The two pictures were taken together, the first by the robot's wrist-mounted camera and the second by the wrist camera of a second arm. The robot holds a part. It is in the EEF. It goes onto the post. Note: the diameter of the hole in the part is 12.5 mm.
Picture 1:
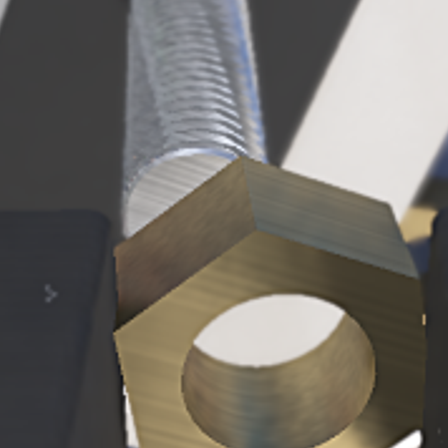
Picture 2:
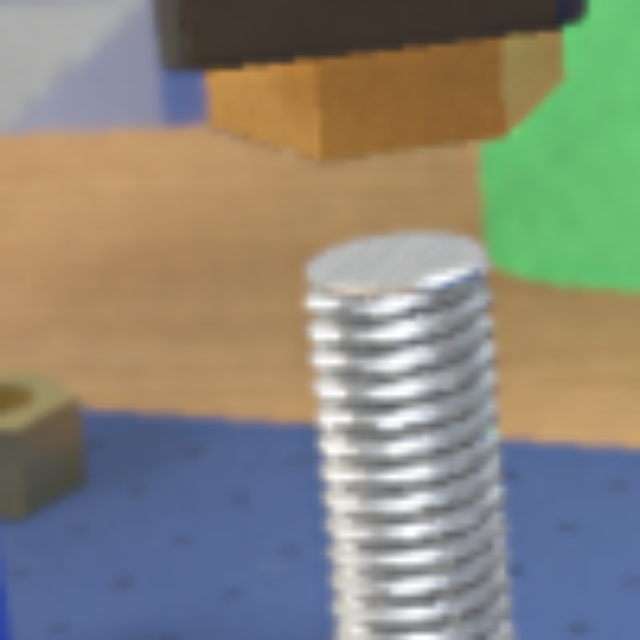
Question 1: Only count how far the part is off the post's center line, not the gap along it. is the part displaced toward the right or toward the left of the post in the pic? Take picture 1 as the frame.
toward the right
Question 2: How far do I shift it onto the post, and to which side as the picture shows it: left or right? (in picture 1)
4.2 mm to the left
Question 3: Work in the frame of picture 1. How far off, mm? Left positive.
-4.2 mm
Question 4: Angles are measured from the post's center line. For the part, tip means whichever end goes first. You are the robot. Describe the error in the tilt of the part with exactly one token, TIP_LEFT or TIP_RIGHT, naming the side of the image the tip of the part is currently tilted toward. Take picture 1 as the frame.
TIP_LEFT
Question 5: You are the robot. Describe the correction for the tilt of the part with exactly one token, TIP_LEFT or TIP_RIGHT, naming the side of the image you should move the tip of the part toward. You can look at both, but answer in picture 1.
TIP_RIGHT
